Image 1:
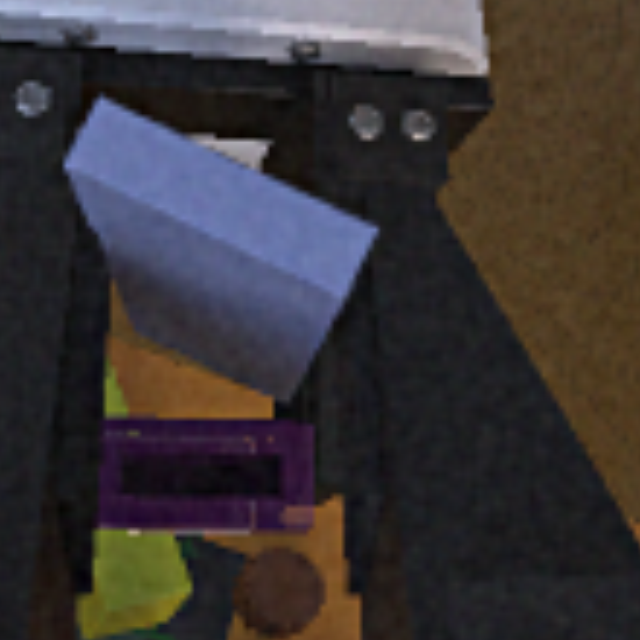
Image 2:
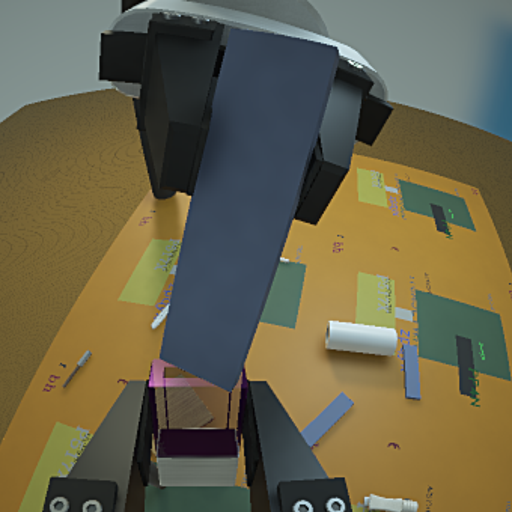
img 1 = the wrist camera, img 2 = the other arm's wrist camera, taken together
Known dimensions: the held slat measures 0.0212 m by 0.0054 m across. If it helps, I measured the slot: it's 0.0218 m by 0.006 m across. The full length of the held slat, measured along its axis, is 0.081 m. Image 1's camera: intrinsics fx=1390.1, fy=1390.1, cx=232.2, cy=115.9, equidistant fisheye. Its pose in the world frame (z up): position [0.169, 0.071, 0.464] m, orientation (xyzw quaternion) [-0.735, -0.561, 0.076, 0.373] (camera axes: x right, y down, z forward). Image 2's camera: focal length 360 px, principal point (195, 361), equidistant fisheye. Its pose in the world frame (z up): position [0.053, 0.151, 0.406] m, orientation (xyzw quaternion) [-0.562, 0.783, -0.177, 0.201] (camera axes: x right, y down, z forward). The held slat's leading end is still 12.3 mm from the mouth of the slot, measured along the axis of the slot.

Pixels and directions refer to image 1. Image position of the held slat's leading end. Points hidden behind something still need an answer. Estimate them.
(219, 349)
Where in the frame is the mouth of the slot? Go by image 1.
(200, 474)
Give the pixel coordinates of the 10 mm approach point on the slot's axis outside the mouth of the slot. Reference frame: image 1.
(216, 471)
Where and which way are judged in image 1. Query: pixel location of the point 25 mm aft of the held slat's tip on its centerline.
(219, 319)
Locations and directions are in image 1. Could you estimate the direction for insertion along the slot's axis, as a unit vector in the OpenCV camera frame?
[-0.22, 0.29, 0.93]
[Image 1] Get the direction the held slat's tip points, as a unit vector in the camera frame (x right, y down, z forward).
[-0.01, 0.29, 0.96]
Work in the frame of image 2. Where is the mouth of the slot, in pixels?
(197, 372)
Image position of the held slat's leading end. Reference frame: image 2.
(198, 370)
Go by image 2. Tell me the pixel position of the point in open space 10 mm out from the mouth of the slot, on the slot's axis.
(197, 345)
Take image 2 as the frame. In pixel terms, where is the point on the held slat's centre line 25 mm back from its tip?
(221, 285)
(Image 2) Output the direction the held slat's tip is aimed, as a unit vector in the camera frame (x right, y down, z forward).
[-0.20, 0.79, 0.58]
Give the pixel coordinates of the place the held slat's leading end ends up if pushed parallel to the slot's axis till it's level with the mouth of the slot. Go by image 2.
(198, 404)
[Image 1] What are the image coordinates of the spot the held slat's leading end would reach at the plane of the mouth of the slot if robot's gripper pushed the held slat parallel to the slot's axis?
(200, 361)
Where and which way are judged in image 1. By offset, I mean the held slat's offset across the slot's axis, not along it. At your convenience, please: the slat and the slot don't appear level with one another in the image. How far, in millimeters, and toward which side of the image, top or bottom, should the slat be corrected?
Toward the bottom, 15.1 mm
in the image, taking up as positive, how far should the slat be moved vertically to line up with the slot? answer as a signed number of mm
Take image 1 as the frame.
-15.1 mm
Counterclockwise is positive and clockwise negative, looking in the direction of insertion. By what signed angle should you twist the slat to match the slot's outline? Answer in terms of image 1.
+26°
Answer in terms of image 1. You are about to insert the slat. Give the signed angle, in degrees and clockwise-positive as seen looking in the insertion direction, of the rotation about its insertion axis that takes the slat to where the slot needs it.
-26°
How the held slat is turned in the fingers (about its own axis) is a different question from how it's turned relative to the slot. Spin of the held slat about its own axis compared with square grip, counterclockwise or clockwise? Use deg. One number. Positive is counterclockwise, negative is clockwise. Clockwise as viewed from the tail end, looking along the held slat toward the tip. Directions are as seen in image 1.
-26
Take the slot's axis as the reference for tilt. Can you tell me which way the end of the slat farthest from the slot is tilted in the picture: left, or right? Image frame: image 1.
Left
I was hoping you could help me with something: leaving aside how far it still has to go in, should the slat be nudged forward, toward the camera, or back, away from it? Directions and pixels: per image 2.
back
